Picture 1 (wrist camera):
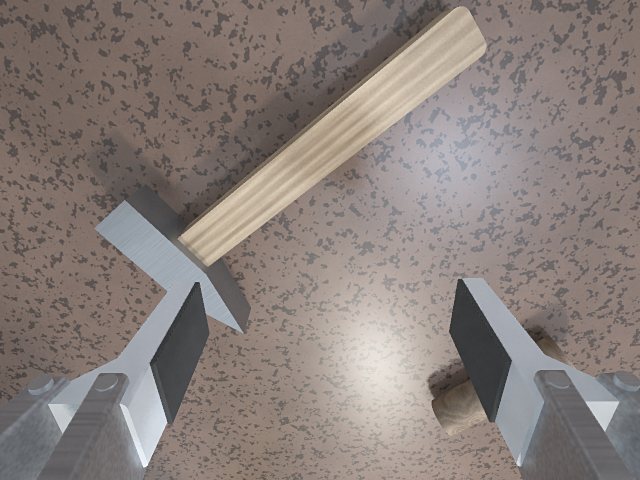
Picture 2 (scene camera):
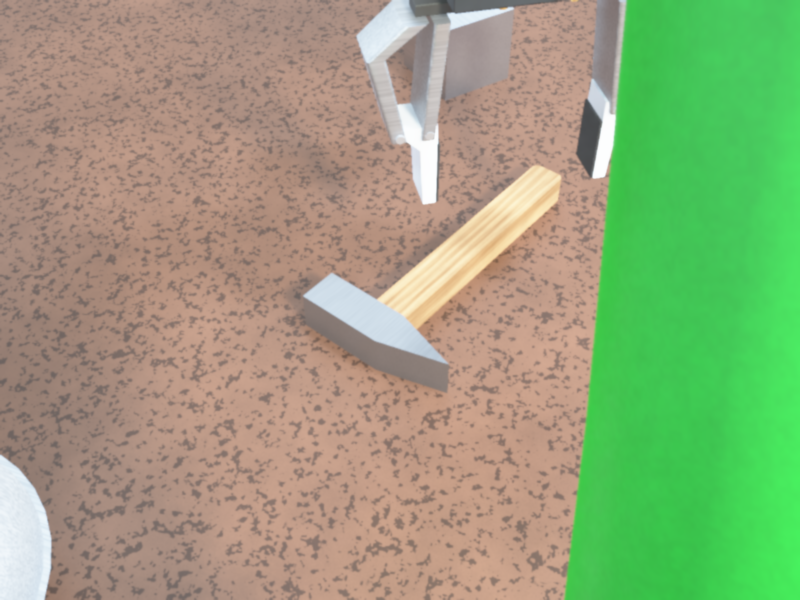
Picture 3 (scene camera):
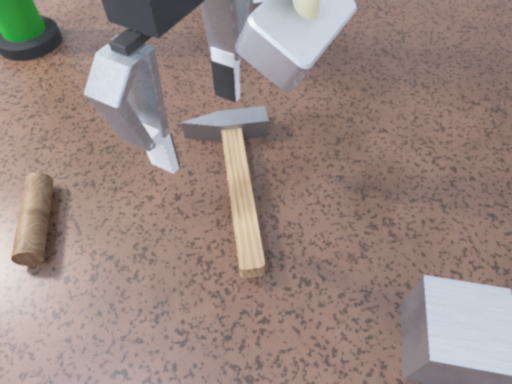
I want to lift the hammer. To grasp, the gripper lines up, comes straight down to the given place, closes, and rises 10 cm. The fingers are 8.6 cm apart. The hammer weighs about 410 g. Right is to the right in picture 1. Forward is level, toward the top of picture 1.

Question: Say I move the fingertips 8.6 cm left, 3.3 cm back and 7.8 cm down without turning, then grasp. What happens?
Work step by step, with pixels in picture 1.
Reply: Open fingertips: [104, 271] and [252, 269]
Their height above the table: 1.3 cm
Way in: clear.
The fingers overlap it by 1.2 cm from their tips.
Width at the pads: 4.0 cm
Once gripped, the pads press on it about 10° from head-on.
Weight: about 410 g
Center of mass: [189, 245], 1.4 cm horizontally from the middle of where it's gripped
The pads can hold that.
Answer: It's held firmly, and lifts cleanly.
